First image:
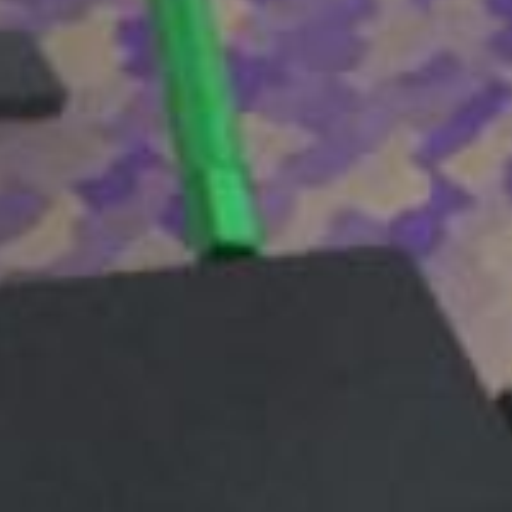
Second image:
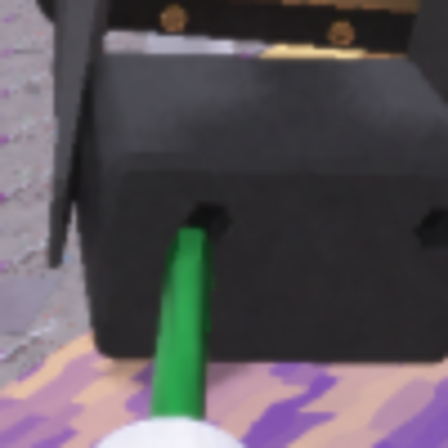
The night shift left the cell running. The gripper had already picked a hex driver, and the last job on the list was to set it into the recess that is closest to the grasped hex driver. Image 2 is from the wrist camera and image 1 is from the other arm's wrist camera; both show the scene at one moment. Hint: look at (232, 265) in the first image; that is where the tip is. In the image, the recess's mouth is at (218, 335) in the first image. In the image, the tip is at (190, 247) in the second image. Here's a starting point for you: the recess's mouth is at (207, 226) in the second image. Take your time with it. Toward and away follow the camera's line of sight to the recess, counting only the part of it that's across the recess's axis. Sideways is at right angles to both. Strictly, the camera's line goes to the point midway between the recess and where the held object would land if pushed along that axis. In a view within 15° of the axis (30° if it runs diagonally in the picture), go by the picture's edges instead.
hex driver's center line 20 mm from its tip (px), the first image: (203, 125)
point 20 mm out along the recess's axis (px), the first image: (156, 182)
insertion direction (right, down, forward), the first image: [0.16, 0.72, -0.68]
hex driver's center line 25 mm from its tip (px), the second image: (183, 332)
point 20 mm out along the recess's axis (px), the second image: (227, 288)
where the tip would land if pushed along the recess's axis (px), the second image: (183, 223)
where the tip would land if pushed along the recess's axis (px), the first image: (259, 328)
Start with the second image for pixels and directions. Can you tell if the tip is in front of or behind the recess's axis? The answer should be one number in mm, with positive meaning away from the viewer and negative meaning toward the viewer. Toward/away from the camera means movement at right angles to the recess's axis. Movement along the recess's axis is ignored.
-2
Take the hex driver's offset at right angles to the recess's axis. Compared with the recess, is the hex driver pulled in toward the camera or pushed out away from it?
Pulled in
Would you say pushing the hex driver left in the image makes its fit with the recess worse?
Yes
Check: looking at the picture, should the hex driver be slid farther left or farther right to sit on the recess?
Farther right
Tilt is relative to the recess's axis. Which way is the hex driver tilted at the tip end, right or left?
Right
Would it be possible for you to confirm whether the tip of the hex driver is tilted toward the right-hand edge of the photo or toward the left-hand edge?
It is tilted toward the right-hand edge.
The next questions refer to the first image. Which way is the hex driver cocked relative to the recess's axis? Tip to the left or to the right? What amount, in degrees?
8° left
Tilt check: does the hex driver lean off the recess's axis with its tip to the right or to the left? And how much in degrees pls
8° left
